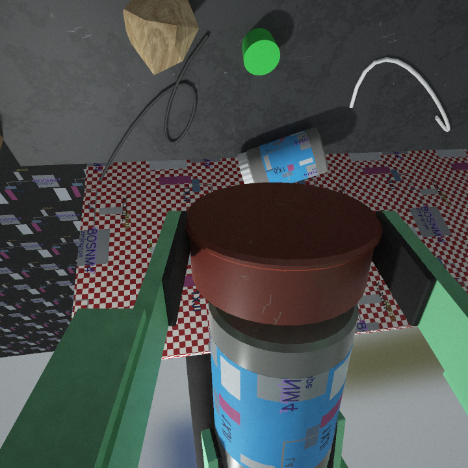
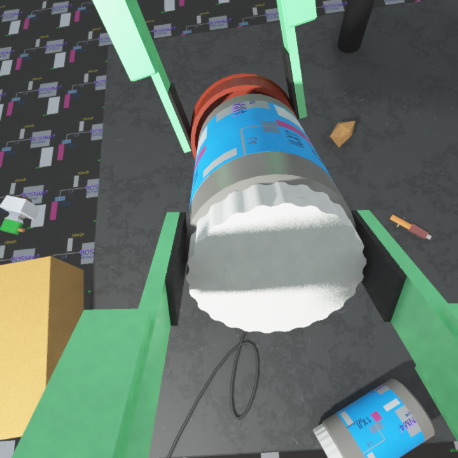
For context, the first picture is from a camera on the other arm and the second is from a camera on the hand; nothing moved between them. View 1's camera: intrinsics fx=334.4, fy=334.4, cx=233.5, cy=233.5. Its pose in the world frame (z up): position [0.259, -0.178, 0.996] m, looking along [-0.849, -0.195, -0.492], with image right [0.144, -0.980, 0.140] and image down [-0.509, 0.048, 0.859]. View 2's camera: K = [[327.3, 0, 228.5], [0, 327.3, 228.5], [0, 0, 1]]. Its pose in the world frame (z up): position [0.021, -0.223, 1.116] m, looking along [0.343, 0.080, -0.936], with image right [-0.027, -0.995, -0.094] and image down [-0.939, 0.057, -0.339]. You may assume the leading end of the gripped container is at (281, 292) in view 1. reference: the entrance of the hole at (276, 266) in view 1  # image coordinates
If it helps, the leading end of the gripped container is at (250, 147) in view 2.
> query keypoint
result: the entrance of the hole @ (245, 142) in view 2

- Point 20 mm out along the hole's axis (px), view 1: (274, 306)
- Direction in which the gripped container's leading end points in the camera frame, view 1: [-0.01, -0.89, -0.45]
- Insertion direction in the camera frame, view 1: [-0.01, -0.89, -0.45]
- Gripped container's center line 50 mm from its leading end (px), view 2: (258, 189)
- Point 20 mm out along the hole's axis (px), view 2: (247, 156)
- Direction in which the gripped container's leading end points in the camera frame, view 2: [-0.02, -0.60, 0.80]
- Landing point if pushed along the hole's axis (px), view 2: (248, 139)
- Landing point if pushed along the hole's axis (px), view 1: (283, 268)
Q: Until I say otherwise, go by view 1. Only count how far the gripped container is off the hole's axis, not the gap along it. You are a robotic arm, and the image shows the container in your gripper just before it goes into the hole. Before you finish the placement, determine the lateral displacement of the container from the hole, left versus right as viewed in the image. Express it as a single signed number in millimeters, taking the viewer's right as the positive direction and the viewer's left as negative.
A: +2.7 mm
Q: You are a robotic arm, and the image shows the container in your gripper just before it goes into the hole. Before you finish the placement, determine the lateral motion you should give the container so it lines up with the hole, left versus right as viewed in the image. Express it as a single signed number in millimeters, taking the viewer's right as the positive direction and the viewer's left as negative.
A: -2.7 mm
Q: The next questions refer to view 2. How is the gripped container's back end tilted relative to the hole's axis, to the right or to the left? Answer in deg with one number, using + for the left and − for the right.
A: 0
